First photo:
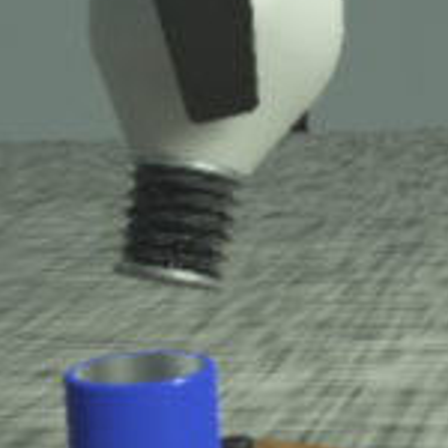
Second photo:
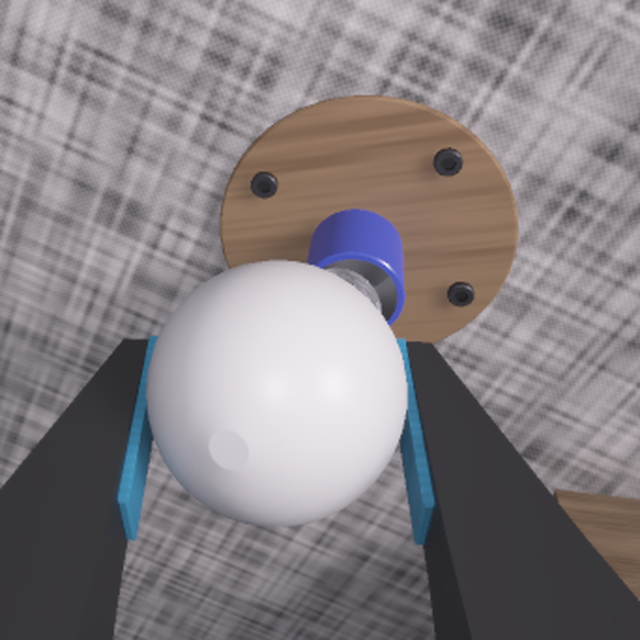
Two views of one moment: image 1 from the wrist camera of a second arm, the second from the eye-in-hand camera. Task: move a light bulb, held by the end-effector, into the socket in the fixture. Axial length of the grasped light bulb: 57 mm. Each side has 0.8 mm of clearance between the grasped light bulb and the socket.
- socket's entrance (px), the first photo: [139, 367]
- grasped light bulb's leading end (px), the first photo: [167, 282]
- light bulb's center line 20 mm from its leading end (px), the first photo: [192, 145]
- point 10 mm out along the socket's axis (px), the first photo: [134, 298]
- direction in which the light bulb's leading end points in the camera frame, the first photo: [-0.17, 0.98, -0.12]
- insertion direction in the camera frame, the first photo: [0.05, 0.99, 0.13]
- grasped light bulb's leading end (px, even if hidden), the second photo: [339, 307]
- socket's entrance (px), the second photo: [352, 297]
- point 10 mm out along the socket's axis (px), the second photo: [350, 325]
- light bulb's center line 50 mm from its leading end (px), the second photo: [249, 423]
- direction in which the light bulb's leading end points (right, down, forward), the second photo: [0.32, -0.19, 0.93]
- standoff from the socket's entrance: 11.5 mm
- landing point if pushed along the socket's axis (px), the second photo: [342, 276]
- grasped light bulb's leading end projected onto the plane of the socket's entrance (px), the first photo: [172, 360]

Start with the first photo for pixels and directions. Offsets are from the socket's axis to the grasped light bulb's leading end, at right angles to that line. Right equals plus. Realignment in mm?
-4.8 mm

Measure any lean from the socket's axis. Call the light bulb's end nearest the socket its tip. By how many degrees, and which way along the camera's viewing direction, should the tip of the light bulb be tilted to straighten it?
13° away from the camera

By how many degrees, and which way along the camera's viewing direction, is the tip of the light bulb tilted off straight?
13° toward the camera

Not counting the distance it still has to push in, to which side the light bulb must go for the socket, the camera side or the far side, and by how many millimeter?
To the camera side, 2.8 mm.

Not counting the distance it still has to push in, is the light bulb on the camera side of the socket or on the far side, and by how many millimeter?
On the far side, 2.8 mm.

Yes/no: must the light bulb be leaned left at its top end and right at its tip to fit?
yes

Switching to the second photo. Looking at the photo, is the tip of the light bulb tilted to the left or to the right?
To the right.

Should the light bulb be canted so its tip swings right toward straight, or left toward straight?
Left
